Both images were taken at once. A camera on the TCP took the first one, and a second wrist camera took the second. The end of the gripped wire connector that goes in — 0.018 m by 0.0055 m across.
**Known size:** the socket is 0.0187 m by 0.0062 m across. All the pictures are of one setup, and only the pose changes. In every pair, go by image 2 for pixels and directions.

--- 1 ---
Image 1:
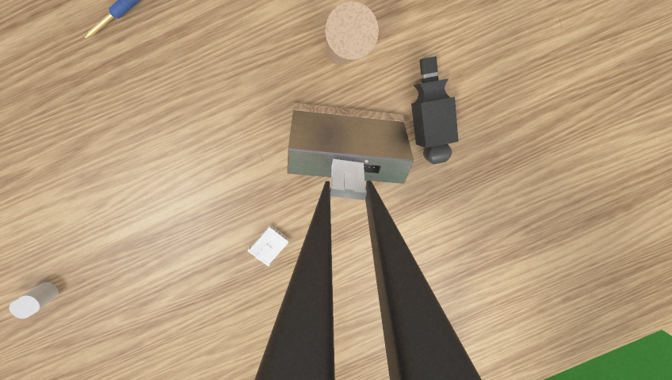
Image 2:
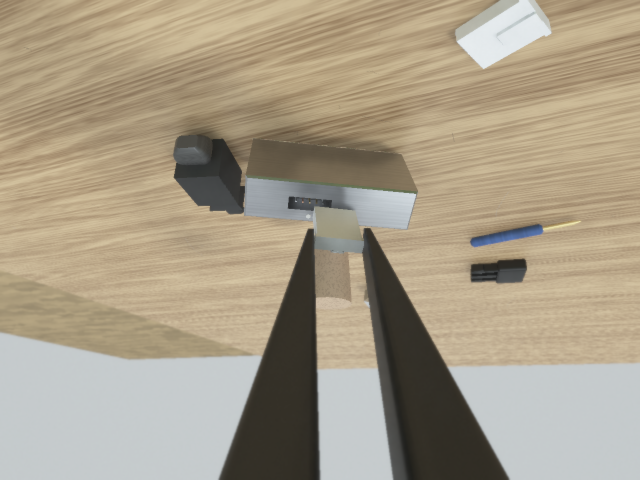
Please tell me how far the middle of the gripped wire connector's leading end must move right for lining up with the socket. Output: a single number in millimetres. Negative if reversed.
-10.1
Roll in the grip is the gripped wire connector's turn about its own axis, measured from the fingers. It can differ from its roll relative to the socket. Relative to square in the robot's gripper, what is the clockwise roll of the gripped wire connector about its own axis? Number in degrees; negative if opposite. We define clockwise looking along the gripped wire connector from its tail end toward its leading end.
8.8
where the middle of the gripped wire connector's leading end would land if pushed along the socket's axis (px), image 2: (333, 212)

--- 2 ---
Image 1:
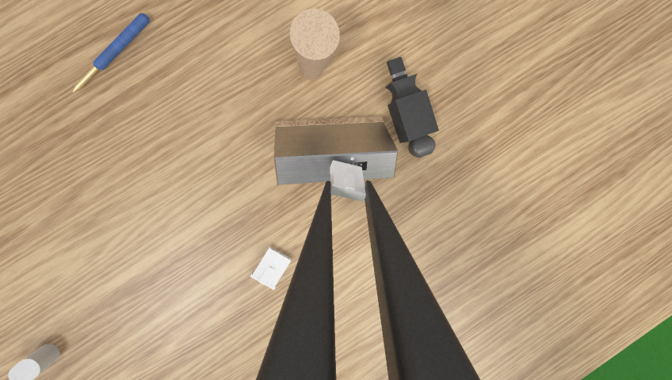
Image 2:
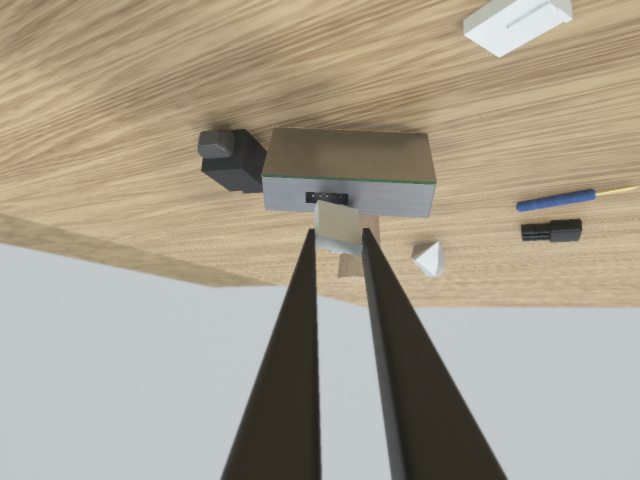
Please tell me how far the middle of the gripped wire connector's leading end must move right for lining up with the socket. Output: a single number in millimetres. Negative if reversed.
-4.3
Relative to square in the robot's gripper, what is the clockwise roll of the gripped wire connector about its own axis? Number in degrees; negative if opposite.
16.9
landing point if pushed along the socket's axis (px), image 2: (336, 203)

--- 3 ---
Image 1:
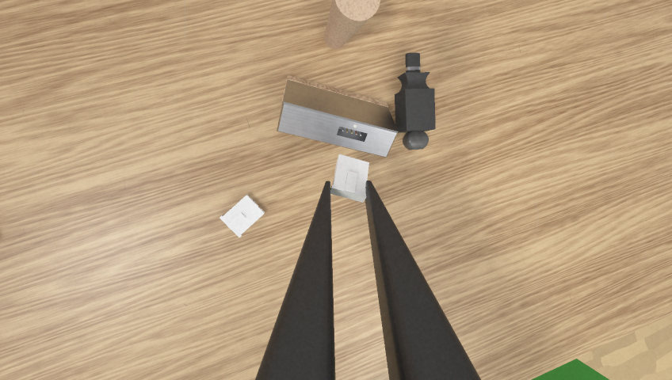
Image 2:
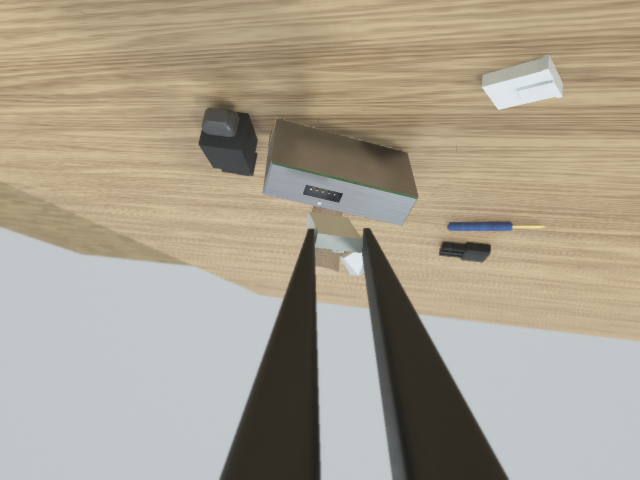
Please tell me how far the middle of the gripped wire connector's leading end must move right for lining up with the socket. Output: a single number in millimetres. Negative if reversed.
-1.5
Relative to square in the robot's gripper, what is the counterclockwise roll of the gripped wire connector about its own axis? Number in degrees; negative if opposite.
-13.1
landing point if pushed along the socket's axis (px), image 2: (325, 186)

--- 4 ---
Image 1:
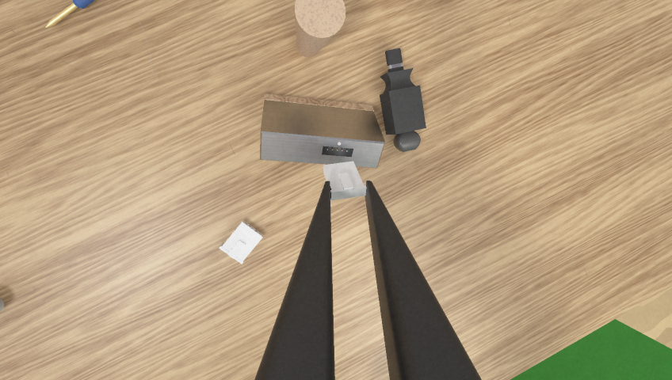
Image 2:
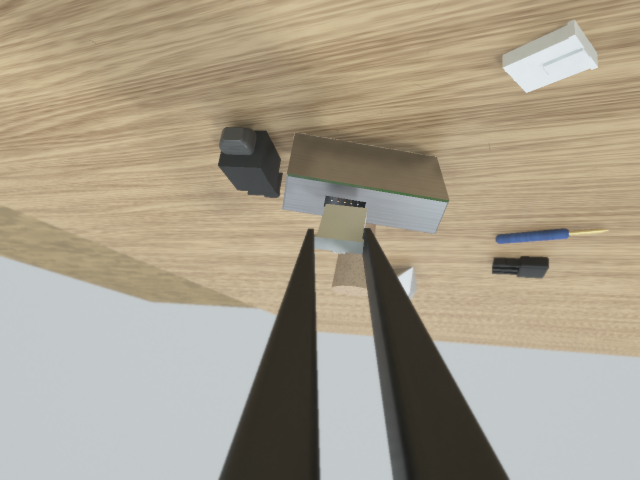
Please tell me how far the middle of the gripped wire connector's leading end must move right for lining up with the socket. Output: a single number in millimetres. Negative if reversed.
-0.7
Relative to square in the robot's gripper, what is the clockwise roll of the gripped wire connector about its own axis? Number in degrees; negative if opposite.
0.2
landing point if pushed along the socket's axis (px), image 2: (346, 197)
